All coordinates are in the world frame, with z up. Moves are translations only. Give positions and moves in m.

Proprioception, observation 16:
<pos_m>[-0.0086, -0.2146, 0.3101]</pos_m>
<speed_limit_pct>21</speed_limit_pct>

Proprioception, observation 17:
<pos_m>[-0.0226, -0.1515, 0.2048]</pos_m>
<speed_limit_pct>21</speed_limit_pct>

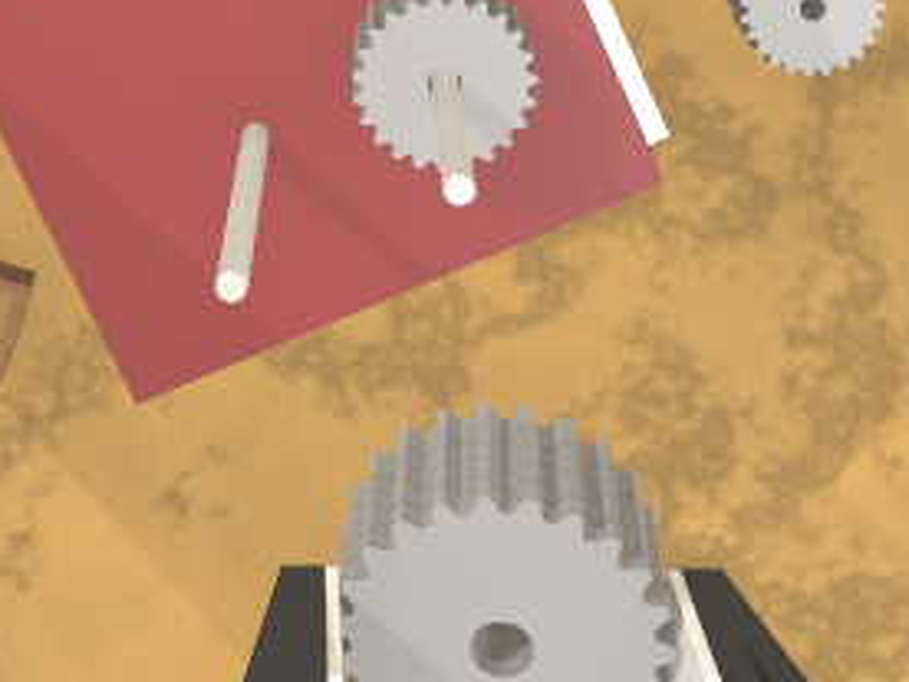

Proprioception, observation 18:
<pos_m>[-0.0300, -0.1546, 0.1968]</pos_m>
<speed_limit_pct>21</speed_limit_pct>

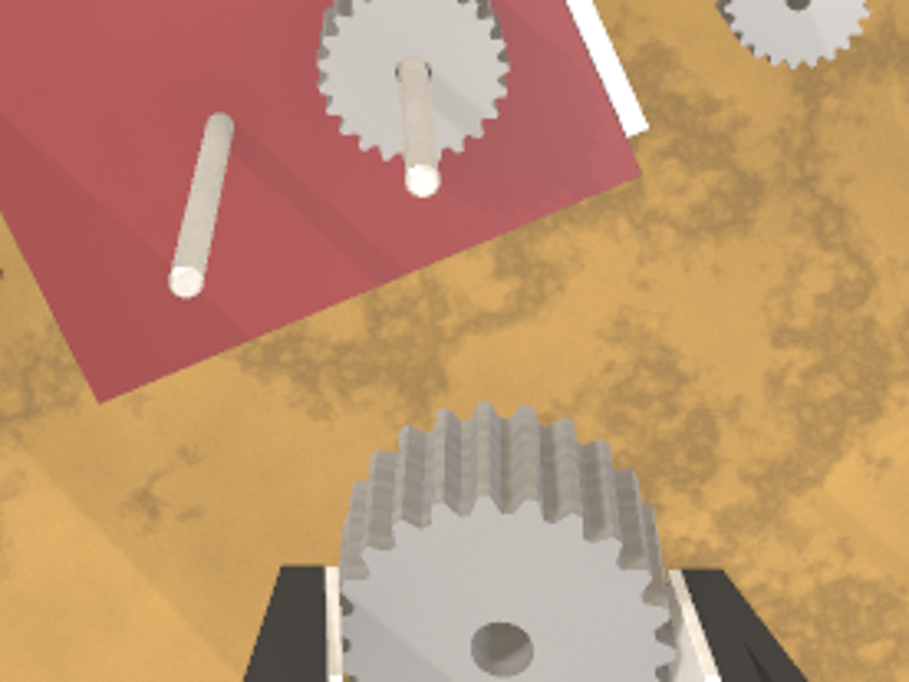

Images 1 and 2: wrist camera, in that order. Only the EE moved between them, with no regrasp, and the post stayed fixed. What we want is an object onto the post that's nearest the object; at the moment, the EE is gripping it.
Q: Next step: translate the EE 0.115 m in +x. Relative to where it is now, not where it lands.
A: [0.1150, 0.0000, 0.0000]
